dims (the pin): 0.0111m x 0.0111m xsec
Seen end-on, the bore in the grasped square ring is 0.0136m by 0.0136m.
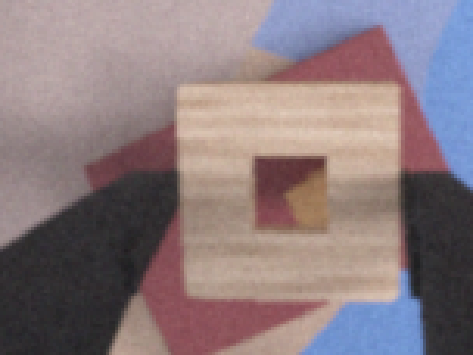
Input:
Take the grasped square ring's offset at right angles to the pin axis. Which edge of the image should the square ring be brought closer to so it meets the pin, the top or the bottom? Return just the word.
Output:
bottom

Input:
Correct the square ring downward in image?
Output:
Yes

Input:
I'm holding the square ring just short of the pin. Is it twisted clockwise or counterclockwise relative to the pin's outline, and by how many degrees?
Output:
Clockwise, 25 degrees.

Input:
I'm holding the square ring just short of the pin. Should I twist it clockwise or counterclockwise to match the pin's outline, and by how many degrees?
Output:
Counterclockwise, 25 degrees.

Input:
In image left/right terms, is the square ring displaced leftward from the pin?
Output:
Yes

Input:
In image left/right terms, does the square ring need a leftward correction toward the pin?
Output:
No

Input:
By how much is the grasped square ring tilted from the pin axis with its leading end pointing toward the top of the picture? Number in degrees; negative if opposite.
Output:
7
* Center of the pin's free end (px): (322, 208)
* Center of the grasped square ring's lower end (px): (292, 188)
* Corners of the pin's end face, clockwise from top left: (284, 194), (336, 170), (360, 222), (308, 245)
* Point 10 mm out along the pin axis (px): (318, 213)

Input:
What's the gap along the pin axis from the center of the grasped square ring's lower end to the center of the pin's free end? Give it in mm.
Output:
Can't tell exactly when looking along the axis: roughly 9 to 28 mm. A side view would help.
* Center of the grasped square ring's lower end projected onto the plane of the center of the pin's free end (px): (299, 183)
